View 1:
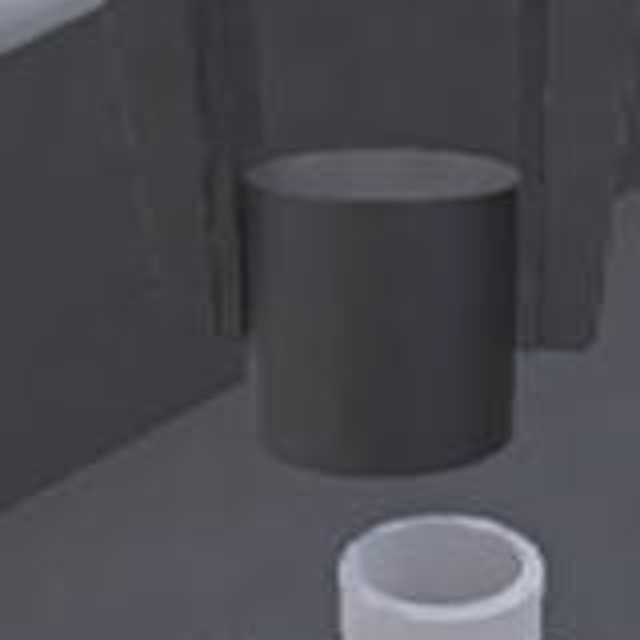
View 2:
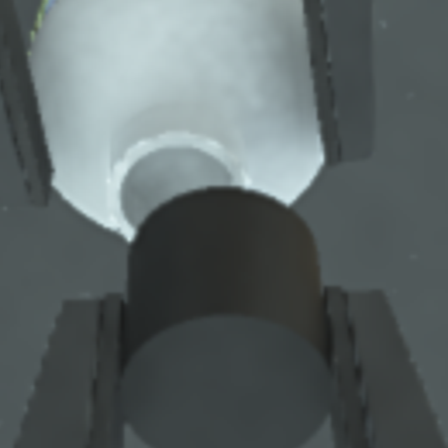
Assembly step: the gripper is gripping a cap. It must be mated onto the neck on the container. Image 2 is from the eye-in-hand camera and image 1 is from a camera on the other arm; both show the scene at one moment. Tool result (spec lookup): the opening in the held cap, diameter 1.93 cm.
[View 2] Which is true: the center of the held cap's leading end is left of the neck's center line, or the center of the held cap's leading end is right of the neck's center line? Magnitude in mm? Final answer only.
Right, 5.5 mm
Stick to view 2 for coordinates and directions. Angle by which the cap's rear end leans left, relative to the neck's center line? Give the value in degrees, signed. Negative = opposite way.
0
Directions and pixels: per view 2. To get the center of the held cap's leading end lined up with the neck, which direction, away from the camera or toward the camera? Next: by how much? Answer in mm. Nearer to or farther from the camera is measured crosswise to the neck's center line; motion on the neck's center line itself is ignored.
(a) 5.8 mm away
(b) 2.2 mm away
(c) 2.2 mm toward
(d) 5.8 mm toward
c
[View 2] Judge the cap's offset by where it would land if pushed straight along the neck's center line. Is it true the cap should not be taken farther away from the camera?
Yes
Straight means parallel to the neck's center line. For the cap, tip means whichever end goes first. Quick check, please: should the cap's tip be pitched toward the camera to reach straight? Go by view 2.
No
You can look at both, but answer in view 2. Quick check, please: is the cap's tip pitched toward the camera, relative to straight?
Yes
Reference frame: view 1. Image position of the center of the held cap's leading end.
(383, 431)
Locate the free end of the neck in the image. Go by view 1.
(441, 562)
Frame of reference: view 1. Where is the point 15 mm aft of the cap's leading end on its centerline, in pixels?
(383, 267)
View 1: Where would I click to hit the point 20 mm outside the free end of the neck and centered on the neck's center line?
(441, 360)
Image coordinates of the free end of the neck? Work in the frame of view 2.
(178, 197)
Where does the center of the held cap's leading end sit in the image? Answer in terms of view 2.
(223, 262)
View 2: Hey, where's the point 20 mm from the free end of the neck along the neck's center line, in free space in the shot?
(176, 285)
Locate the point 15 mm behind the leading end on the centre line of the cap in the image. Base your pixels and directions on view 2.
(225, 345)
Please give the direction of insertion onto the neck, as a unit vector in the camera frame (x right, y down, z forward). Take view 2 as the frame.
[-0.03, -0.60, 0.80]
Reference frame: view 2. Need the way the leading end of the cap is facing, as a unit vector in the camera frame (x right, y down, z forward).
[-0.03, -0.67, 0.74]
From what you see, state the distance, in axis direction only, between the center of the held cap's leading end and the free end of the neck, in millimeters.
11.9 mm
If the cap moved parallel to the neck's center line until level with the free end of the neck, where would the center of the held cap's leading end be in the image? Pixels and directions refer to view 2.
(221, 212)
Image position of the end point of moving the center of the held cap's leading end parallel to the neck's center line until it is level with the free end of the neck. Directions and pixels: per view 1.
(385, 546)
